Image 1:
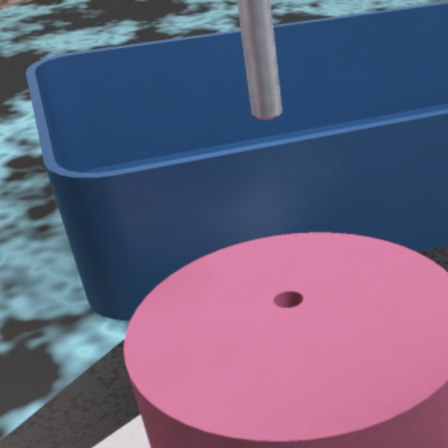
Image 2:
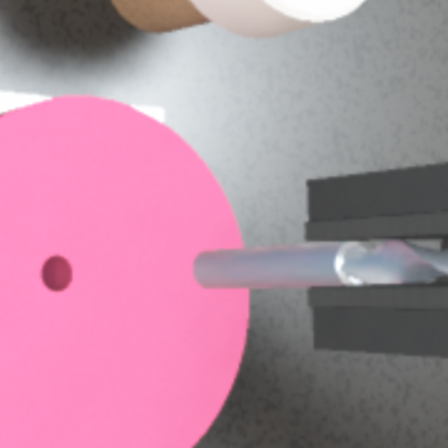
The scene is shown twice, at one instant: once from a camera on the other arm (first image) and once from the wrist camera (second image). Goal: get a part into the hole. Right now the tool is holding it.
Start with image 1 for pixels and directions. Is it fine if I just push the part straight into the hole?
Yes. It's lined up and straight, so push it straight in.
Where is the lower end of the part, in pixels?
(267, 114)
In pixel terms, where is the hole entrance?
(288, 299)
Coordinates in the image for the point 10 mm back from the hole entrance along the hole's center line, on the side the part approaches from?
(282, 252)
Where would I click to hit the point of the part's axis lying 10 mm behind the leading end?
(259, 49)
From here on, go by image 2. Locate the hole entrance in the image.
(56, 273)
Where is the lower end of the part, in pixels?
(205, 269)
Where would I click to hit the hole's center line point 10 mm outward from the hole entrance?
(92, 272)
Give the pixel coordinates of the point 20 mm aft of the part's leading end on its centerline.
(324, 265)
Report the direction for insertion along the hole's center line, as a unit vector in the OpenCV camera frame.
[-0.44, 0.05, 0.90]
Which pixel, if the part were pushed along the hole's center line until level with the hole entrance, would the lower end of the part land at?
(58, 273)
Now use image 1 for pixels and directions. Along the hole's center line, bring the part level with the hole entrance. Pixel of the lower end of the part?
(289, 299)
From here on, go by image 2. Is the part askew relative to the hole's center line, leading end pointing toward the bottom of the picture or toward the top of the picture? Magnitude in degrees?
0.4° down
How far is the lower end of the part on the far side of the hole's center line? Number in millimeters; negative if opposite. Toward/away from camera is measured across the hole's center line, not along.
0.3
